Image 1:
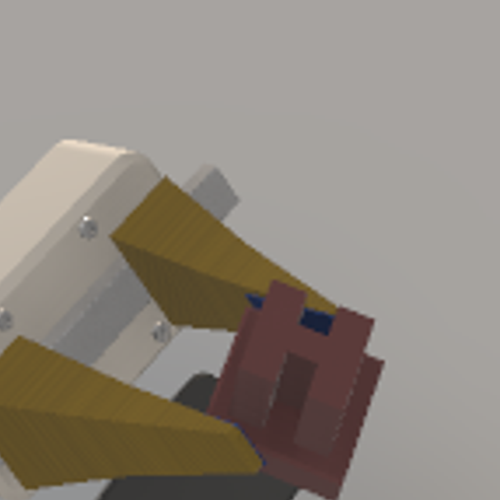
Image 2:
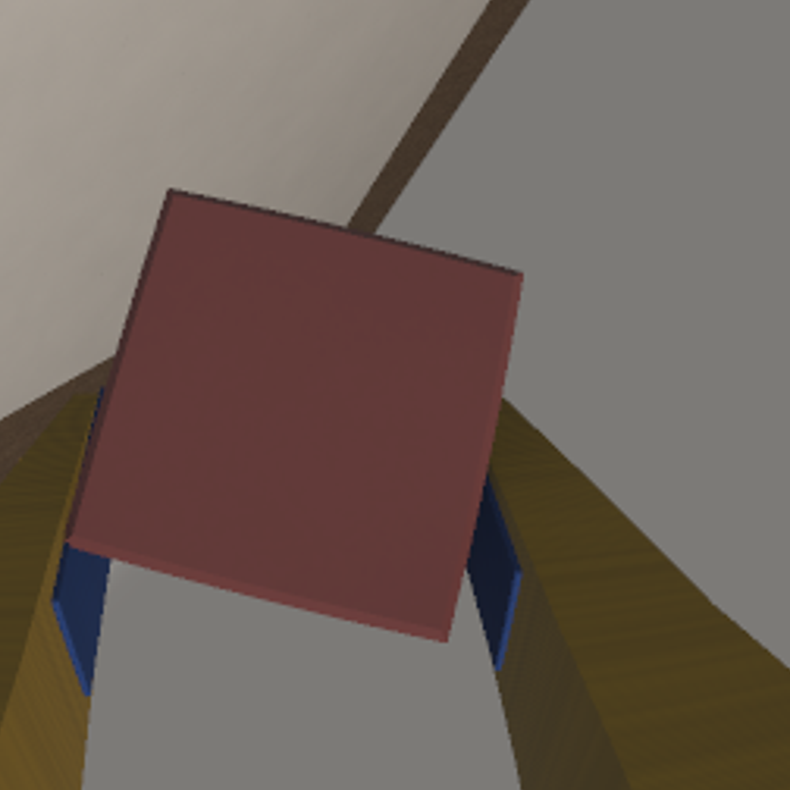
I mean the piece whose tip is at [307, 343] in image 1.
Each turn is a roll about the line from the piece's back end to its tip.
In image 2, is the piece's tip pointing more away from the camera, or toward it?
away
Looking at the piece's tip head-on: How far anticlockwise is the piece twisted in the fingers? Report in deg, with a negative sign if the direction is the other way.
17.8
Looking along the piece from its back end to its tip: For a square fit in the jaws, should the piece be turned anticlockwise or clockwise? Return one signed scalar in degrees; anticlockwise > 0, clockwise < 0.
17.8
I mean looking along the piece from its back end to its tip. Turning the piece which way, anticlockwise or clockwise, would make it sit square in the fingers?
anticlockwise
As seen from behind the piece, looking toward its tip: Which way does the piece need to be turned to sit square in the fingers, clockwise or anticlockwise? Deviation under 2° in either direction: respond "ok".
anticlockwise
